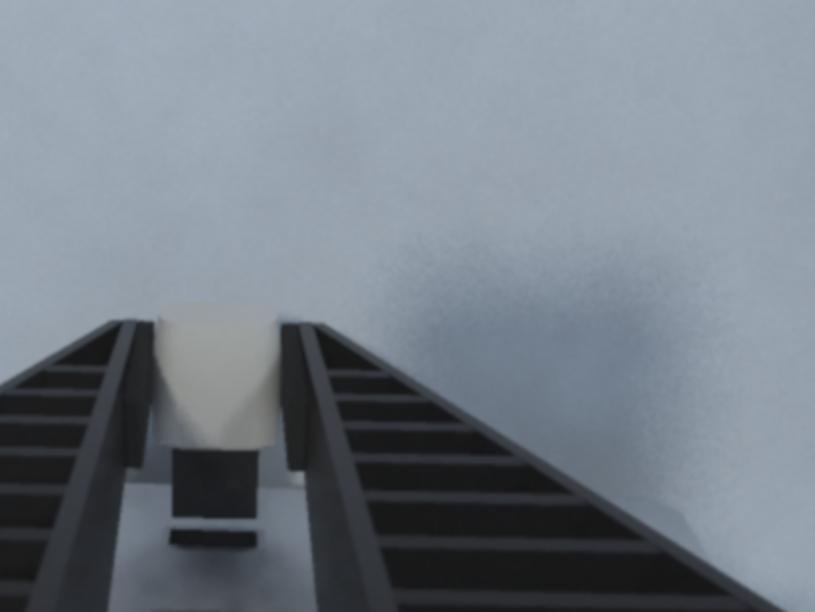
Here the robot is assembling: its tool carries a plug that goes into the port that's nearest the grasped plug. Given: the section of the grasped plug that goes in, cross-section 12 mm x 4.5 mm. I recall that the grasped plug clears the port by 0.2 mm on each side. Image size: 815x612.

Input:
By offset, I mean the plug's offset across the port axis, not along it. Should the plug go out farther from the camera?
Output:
No
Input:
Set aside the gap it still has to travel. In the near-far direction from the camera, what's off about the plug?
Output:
It's too far from the camera.
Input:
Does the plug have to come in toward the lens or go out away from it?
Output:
in
